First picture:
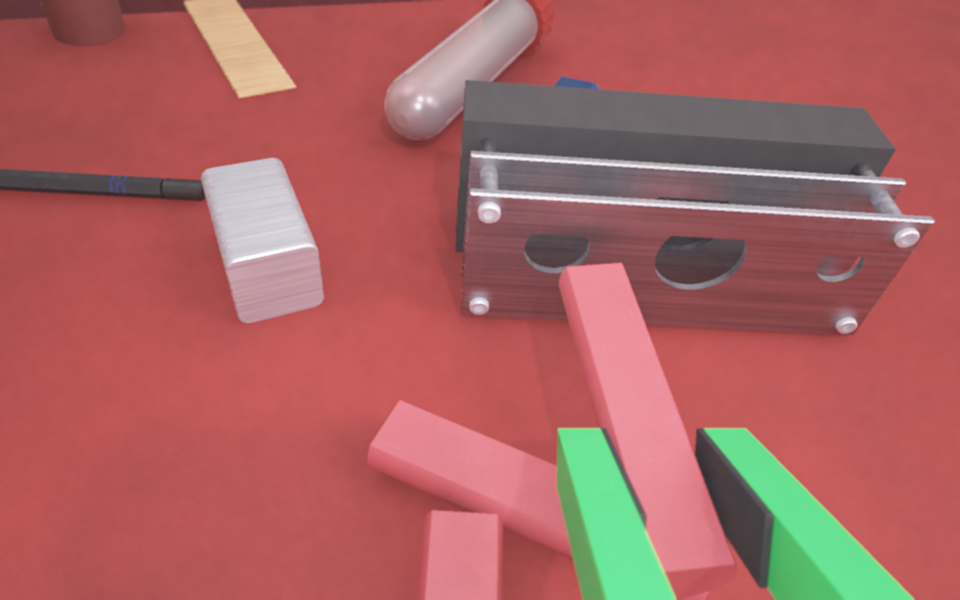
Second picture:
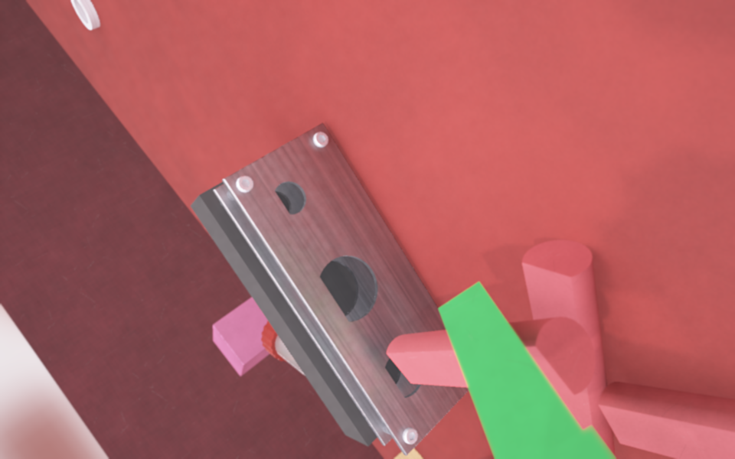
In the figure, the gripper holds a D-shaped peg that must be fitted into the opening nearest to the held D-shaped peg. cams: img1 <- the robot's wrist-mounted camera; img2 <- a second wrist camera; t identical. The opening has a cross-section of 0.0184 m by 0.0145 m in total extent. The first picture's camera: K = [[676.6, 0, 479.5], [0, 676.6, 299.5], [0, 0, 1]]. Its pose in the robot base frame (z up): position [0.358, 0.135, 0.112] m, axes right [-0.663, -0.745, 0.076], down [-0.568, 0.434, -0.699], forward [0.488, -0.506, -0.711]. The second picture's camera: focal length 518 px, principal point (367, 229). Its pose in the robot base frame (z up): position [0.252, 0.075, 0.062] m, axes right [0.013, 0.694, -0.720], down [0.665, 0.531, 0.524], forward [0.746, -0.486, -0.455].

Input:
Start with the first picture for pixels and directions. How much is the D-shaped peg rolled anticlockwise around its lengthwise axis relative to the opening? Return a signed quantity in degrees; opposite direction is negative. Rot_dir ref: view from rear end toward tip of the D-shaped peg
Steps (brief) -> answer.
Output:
Across its tip, its midline runs from (559, 281) to (624, 276)
Matched to the opening, that would run from (559, 279) to (623, 278)
So it's rolled about 4° anticlockwise
=> 4

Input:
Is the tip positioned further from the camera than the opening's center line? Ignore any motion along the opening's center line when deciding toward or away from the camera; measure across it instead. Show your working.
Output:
The first picture: tip at (591, 279), opening at (556, 249)
The second picture: tip at (407, 358), opening at (404, 374)
Let g be the gap along the axis, d the offset away from the first picture's camera, and s the offset to the right in the first picture
s ≈ 8.4 mm
In the first picture it looks 9.3 mm out along the axis: 0.66 g + 0.75 d - 0.02 s = 9.3
In the second picture it looks -5.8 mm across the axis (down is positive): -0.9 d - 0.43 s = -5.8
Solving: g = 11.6 mm, d = 2.4 mm
=> Yes

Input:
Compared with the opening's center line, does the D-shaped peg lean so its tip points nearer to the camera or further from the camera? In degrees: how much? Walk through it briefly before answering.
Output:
If it were straight, the D-shaped peg would be seen about 45° from end-on
It's seen about 46° from end-on
Its rear end leans 46 - 45 = 1° further from the camera, so its tip points nearer to the camera
=> Nearer, 1 degree

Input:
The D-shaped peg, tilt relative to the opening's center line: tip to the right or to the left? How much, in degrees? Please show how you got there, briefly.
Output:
Tip at (591, 279)
50 mm back along its center line: (642, 434)
If it were straight, that would be at (617, 434)
The difference has a component of 24.3 px to the right
At about 4.58 px/mm, that's 24.3 / 4.58 = 5.3 mm
Its rear end leans asin(5.3 / 50) = 6° that way, so its tip points to the left
=> Left, 6 degrees

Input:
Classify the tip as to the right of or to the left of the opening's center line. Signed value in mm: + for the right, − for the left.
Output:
8.4

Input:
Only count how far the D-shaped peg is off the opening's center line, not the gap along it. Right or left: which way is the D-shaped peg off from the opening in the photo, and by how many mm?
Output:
Right, 8.4 mm
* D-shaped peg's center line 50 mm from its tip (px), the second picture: (485, 357)
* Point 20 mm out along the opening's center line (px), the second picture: (431, 379)
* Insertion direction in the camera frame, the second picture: [-0.45, 0.14, 0.88]
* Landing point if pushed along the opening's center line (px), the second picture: (392, 356)
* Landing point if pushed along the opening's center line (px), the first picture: (587, 251)

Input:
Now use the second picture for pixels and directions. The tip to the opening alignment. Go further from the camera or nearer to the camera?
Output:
Further

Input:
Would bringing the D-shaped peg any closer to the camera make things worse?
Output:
Yes
